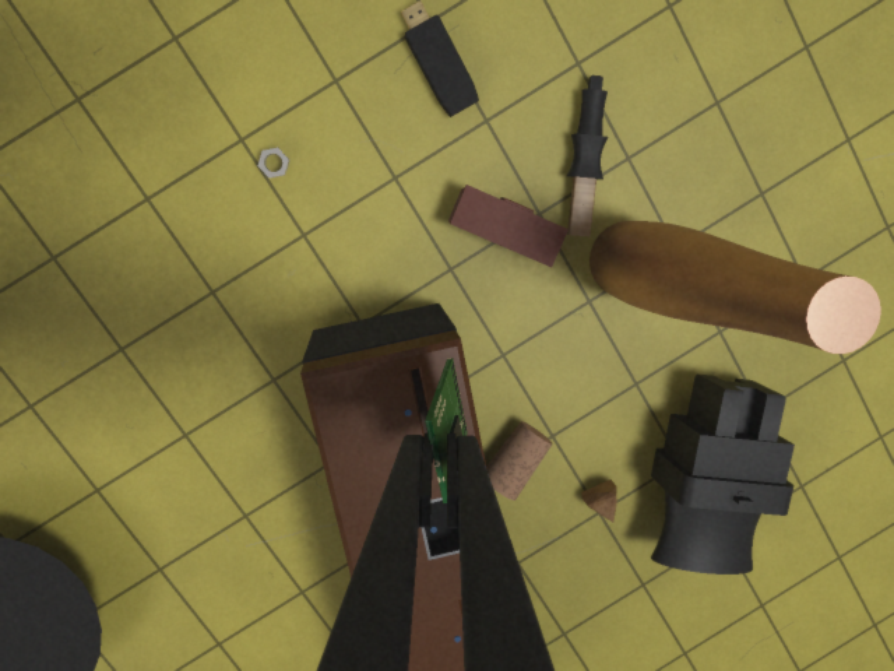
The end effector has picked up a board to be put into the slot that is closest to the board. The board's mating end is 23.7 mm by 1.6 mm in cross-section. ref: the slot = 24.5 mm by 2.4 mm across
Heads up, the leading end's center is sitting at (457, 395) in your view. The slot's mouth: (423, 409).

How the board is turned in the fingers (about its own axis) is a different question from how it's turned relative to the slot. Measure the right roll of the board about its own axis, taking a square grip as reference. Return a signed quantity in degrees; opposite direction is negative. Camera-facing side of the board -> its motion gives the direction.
-11

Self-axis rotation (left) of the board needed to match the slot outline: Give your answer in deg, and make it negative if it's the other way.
2

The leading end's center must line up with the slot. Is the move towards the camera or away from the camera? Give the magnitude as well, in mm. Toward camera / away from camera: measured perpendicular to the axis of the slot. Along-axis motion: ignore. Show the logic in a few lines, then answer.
Leading end at (457, 395), slot at (423, 409)
Gap along the axis ≈ 14.7 mm
Pushed straight in, it lands at (451, 382)
Its miss has a component of 15.0 px towards the camera
Scale that way ≈ 3.26 px/mm
Offset = 15.0 / 3.26 = 4.6 mm
Answer: Away, 4.6 mm

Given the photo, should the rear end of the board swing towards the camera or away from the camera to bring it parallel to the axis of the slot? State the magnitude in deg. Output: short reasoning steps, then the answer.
Leading end at (457, 395)
30 mm back along its center line: (438, 459)
If it were straight, that would be at (473, 429)
The difference has a component of 18.8 px away from the camera
At about 3.97 px/mm, that's 18.8 / 3.97 = 4.7 mm
Its rear end leans asin(4.7 / 30) = 9° that way, so its leading end points towards the camera
Answer: Towards, 9 degrees

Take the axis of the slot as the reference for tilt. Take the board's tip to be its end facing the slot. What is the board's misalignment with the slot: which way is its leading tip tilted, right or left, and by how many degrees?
Right, 20 degrees

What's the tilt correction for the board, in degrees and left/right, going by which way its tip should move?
20° left

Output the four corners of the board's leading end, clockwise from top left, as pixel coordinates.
(447, 358), (453, 357), (467, 432), (462, 432)

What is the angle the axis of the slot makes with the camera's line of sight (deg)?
17 degrees

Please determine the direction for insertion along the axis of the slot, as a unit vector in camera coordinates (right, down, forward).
[-0.11, -0.19, 0.98]

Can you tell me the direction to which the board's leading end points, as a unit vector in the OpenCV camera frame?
[0.17, -0.44, 0.88]
